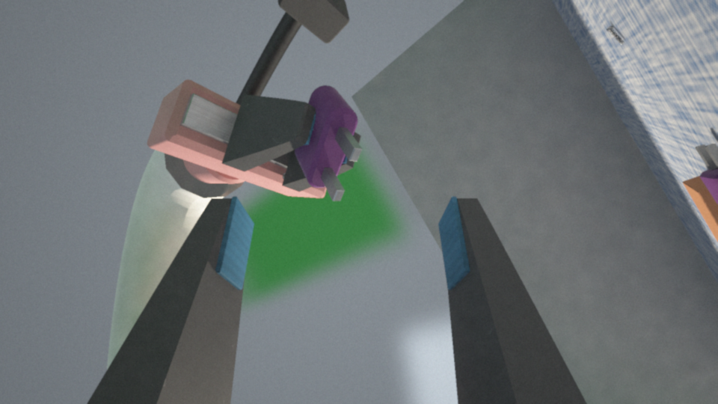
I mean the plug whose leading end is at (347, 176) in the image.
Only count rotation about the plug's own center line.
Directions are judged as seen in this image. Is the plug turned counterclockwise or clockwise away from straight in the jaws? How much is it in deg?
Counterclockwise, 19.1 degrees
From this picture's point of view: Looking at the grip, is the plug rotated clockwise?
No
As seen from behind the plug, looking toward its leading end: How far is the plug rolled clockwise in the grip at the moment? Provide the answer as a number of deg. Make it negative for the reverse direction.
19.1
